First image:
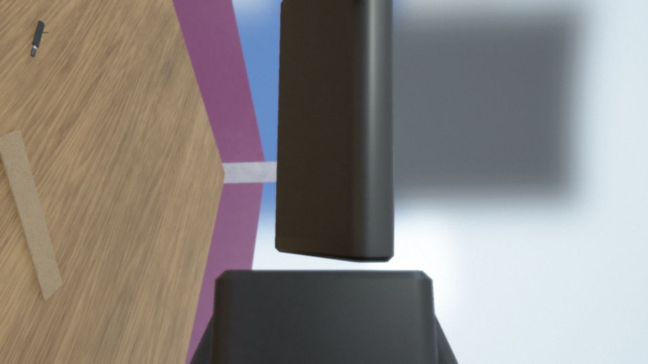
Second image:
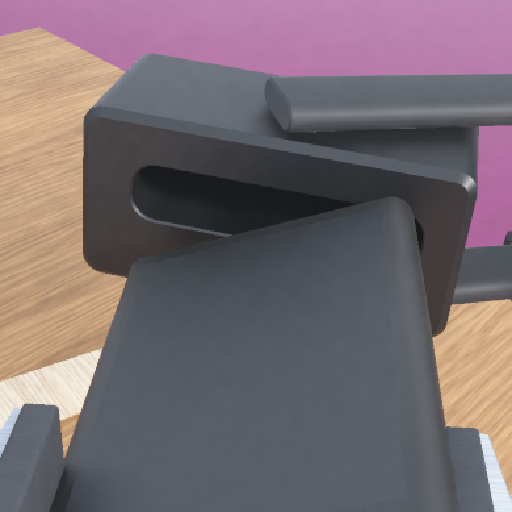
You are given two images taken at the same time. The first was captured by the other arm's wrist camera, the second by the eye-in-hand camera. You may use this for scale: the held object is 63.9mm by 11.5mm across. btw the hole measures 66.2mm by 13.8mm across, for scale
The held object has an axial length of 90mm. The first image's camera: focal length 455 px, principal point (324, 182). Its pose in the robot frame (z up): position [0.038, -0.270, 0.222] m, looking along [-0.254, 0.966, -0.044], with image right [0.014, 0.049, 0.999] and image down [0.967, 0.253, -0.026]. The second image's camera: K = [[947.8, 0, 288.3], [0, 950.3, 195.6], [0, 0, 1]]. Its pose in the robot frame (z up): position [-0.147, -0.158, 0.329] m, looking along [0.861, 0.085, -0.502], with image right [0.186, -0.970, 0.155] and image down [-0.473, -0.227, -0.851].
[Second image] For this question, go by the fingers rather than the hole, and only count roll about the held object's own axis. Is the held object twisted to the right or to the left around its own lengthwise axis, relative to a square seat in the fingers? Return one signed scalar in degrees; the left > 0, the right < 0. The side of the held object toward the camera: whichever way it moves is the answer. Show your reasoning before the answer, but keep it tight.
Across its leading end, its midline runs from (141, 278) to (405, 213)
Square in the fingers, that would run from (131, 239) to (409, 253)
So it's rolled about 19° to the left
Final answer: 19
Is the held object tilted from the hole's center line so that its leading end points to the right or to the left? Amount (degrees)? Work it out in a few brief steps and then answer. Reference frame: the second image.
Leading end at (270, 246)
50 mm back along its center line: (252, 397)
If it were straight, that would be at (211, 393)
The difference has a component of 39.5 px to the right
At about 5.8 px/mm, that's 39.5 / 5.8 = 6.8 mm
Its rear end leans asin(6.8 / 50) = 8° that way, so its leading end points to the left
Final answer: 8 degrees left
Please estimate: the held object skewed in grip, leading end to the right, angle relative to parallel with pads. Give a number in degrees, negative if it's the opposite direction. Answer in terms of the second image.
0
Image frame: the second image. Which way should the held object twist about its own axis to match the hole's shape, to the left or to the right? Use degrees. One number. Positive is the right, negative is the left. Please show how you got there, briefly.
Across its leading end, its midline runs from (141, 278) to (405, 213)
Matched to the hole, that would run from (131, 230) to (407, 262)
So it's rolled about 23° to the left
Final answer: 23
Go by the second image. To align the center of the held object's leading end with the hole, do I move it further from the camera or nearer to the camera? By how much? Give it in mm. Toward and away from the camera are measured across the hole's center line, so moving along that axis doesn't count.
3.4 mm nearer
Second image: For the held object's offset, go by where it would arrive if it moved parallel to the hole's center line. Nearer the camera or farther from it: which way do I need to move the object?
Nearer the camera.
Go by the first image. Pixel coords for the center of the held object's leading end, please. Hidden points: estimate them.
(323, 256)
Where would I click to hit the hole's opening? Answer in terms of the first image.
(336, 279)
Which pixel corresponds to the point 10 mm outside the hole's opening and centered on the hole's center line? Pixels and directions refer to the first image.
(336, 243)
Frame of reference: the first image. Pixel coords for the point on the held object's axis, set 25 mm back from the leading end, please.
(324, 169)
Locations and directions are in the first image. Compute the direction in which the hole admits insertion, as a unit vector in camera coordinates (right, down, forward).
[0.00, 0.97, -0.25]
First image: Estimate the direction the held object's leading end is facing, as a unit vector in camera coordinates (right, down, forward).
[-0.01, 0.99, -0.11]
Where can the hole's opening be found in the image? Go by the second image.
(273, 217)
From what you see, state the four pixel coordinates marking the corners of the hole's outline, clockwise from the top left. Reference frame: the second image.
(132, 162), (426, 218), (415, 271), (131, 216)
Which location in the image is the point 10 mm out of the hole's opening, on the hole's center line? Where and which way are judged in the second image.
(264, 239)
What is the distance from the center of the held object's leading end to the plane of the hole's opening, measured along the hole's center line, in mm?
6.4
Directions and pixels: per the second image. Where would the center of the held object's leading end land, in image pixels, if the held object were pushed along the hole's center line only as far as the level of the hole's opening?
(275, 232)
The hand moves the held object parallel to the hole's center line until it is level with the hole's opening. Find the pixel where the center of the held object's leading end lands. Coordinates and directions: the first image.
(323, 279)
